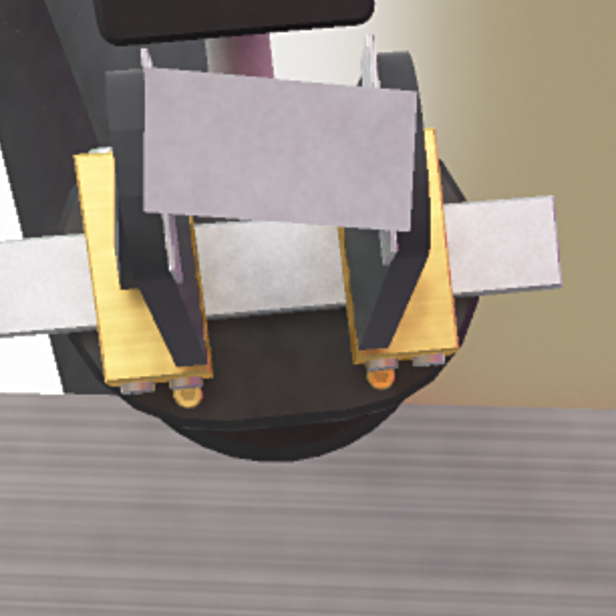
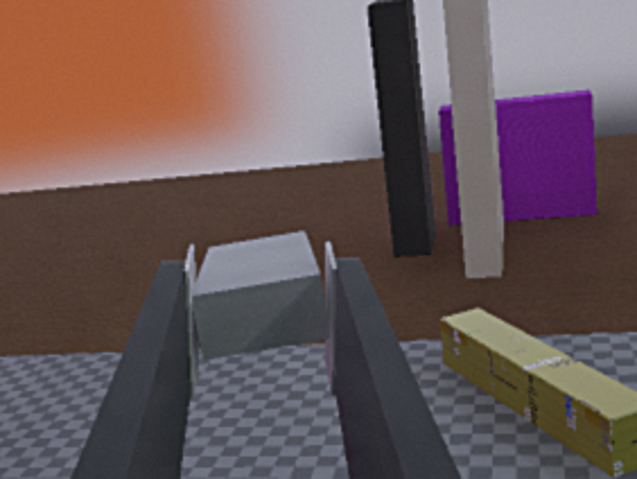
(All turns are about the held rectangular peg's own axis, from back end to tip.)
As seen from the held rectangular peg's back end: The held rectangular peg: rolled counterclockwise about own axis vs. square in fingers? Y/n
Yes

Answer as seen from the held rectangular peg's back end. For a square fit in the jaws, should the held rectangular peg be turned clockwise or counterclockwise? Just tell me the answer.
Clockwise

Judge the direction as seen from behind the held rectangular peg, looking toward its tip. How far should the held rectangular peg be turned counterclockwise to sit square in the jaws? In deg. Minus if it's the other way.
-9
